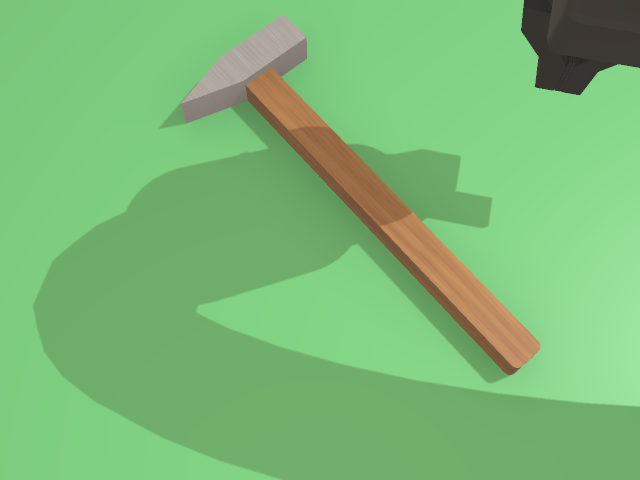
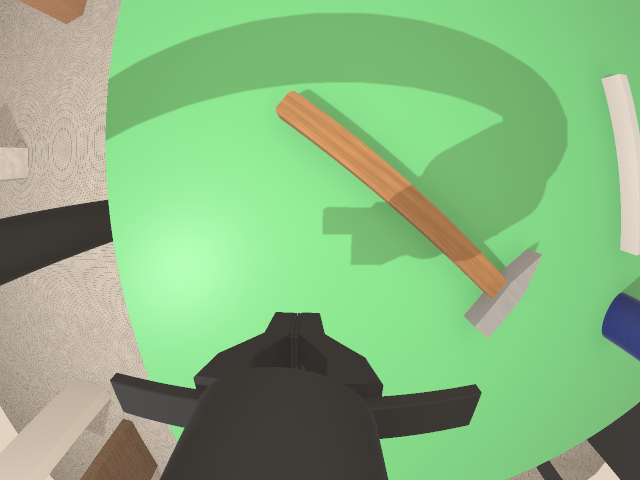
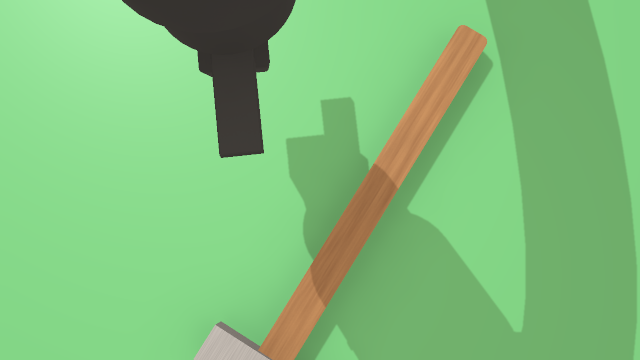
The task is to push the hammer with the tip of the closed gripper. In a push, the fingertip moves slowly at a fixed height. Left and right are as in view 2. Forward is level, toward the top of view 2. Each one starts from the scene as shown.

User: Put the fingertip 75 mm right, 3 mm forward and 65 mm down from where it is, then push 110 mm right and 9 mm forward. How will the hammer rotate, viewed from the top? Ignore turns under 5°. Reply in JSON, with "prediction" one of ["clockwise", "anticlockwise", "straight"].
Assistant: {"prediction": "clockwise"}

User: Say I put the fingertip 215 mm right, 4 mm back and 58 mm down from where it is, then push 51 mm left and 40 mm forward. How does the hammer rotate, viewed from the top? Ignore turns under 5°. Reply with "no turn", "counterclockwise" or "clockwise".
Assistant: counterclockwise

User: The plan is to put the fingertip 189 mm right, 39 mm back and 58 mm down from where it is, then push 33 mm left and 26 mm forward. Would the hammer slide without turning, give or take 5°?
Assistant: Yes.

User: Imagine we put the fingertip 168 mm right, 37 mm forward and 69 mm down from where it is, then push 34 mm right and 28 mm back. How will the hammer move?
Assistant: It slides, and turns clockwise by about 25° (seen from above).

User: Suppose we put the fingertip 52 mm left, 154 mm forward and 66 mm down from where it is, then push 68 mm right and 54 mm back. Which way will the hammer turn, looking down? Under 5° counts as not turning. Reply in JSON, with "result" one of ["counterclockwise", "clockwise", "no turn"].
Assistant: {"result": "no turn"}
